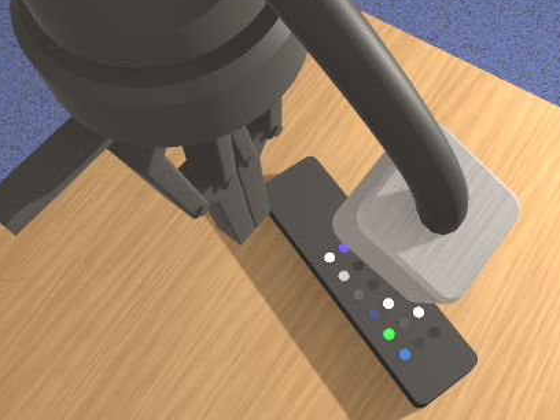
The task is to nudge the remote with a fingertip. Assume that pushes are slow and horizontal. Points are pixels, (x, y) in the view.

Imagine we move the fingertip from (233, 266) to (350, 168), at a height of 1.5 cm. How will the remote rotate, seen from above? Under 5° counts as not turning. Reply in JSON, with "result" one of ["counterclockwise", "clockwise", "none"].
{"result": "clockwise"}
